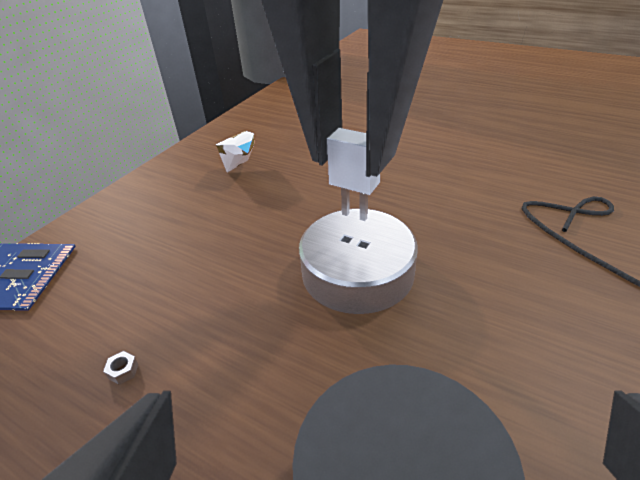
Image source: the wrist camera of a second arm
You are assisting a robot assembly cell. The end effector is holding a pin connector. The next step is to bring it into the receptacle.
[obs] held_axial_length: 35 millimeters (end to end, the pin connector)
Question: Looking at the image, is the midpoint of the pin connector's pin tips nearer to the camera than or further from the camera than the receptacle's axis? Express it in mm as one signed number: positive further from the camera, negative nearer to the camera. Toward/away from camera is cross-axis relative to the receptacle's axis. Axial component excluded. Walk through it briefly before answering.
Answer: Tip at (354, 216), receptacle at (354, 241)
Gap along the axis ≈ 13.2 mm
Pushed straight in, it lands at (354, 241)
Its miss has a component of 0.1 px further from the camera
Scale that way ≈ 1.54 px/mm
Offset = 0.1 / 1.54 = 0.1 mm
Answer: 0.1
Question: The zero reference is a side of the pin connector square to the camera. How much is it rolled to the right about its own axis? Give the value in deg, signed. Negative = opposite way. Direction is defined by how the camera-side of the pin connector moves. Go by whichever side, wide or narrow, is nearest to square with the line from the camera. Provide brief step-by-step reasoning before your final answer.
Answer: Across its tip, its midline runs from (343, 213) to (366, 219)
Square to the camera, that would run from (341, 216) to (367, 216)
So it's rolled about 26° to the left
Answer: -26
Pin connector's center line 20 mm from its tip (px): (354, 173)
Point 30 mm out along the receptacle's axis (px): (354, 181)
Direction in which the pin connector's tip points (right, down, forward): [0.06, 0.76, 0.65]
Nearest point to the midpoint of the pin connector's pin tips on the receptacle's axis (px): (354, 216)
